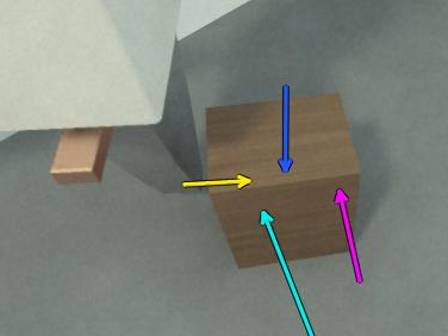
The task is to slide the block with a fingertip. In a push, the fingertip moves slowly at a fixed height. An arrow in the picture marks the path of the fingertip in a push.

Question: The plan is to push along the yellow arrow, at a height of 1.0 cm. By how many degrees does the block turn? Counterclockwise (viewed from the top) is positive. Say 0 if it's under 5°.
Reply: -6

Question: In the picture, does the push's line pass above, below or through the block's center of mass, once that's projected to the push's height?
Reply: Above it

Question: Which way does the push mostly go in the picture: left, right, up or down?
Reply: right
